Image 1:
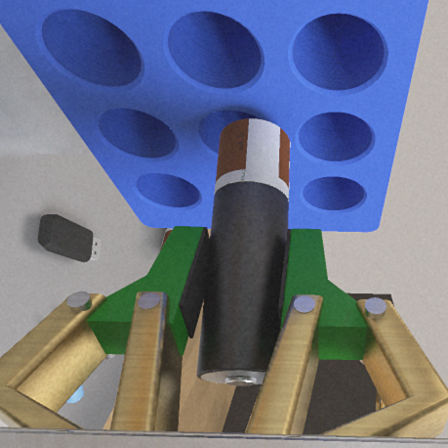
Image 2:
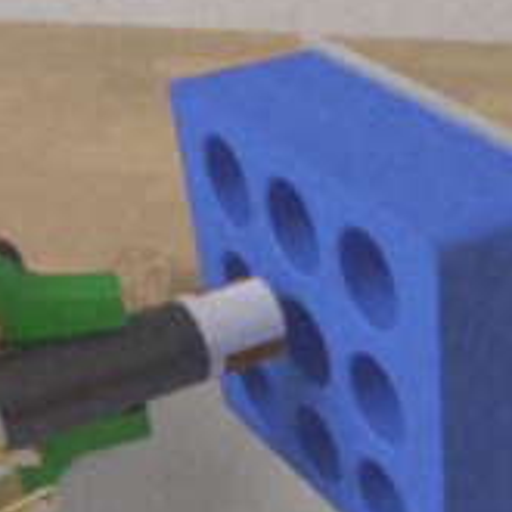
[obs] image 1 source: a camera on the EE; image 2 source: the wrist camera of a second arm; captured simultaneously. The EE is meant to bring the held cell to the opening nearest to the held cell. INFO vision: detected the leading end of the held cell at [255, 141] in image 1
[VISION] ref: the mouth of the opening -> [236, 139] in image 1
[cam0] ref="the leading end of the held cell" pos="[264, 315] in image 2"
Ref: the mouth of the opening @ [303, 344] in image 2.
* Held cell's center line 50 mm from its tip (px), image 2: [73, 379]
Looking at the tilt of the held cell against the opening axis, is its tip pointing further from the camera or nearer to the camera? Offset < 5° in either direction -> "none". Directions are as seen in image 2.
none
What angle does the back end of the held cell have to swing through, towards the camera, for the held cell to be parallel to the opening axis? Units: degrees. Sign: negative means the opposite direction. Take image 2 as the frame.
-2
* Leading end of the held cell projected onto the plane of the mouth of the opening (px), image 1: [257, 124]
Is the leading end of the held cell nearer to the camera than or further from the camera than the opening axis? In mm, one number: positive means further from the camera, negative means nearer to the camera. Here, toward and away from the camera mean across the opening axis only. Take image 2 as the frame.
1.4
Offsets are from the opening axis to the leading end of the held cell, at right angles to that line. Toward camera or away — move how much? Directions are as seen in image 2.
1.4 mm toward the camera.
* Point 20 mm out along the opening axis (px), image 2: [233, 370]
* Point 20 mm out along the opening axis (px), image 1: [229, 191]
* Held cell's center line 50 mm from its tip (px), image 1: [245, 299]
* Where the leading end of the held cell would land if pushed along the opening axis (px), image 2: [286, 307]
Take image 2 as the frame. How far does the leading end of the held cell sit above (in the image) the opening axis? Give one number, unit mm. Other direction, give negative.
10.1
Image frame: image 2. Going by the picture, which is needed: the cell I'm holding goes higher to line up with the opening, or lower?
lower
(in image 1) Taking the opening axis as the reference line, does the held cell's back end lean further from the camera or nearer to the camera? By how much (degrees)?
Further, 1°
